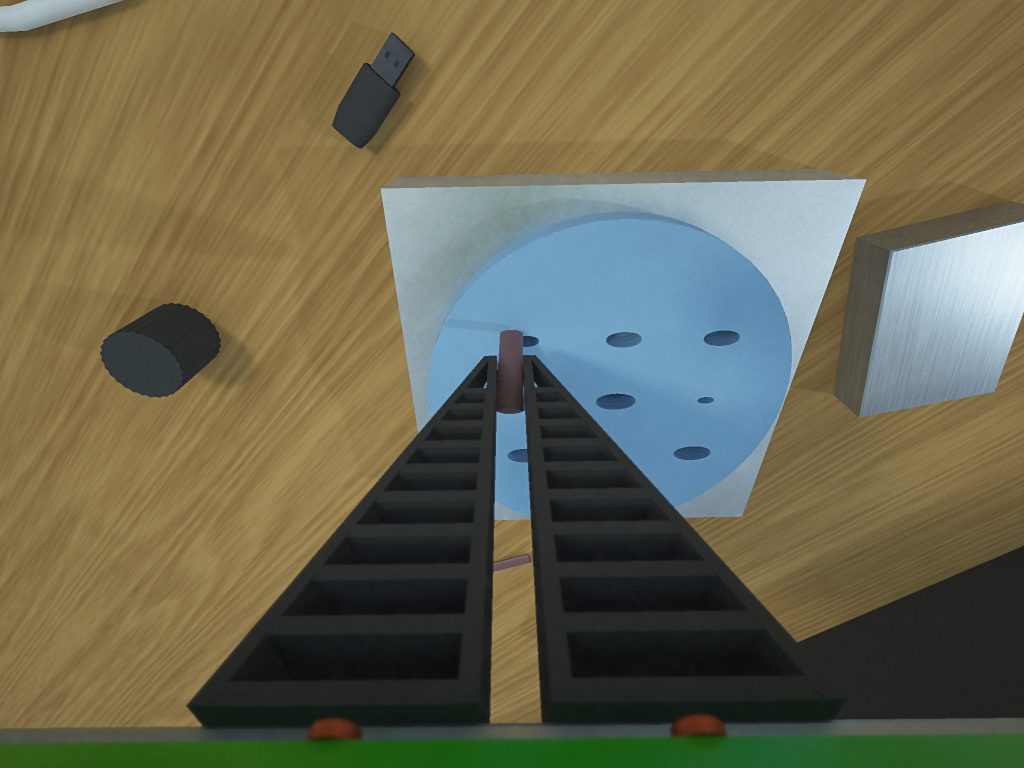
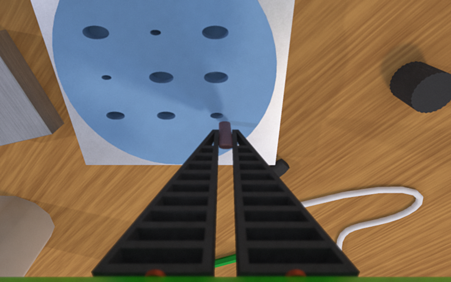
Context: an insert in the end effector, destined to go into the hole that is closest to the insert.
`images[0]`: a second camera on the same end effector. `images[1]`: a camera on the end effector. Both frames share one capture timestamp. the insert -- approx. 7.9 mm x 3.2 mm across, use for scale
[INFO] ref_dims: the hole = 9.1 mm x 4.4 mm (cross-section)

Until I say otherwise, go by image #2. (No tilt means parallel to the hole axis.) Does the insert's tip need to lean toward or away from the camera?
It needs to lean toward the camera.
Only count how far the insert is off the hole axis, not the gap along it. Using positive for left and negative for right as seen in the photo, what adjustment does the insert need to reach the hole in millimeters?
+5.5 mm
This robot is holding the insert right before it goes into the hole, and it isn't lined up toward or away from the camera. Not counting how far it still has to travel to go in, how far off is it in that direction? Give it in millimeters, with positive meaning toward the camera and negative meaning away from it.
-4.3 mm
